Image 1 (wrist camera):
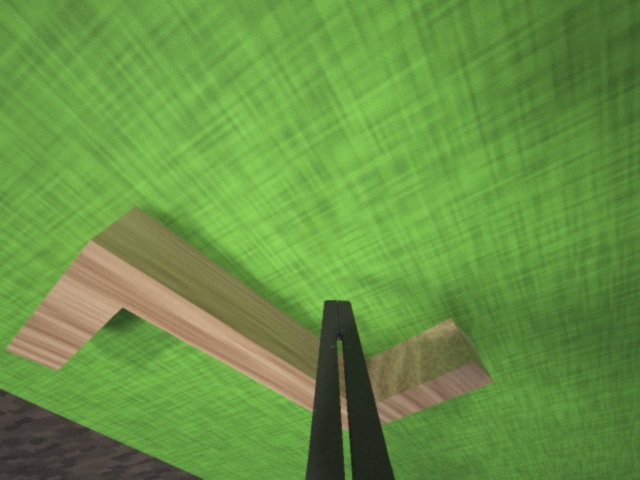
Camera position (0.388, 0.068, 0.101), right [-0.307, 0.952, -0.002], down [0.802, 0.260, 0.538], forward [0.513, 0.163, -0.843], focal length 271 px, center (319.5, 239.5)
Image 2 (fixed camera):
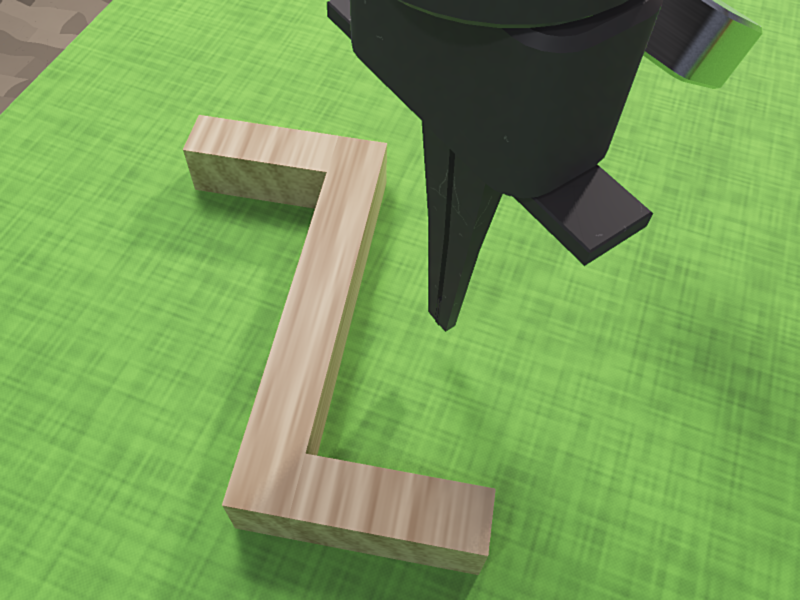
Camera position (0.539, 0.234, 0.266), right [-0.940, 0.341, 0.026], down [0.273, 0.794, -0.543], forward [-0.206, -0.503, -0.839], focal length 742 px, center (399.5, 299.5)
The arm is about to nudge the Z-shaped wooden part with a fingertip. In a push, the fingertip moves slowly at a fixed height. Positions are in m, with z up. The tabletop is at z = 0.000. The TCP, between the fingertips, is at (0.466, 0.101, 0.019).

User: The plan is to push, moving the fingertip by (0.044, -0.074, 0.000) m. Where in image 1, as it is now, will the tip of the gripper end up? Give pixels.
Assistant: (153, 332)

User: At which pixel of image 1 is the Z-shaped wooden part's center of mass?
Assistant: (266, 342)

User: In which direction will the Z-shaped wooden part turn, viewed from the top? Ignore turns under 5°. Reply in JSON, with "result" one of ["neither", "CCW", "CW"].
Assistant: {"result": "CCW"}

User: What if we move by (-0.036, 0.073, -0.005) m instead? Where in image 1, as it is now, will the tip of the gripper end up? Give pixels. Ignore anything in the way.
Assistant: (529, 275)

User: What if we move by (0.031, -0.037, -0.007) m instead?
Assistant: (241, 319)
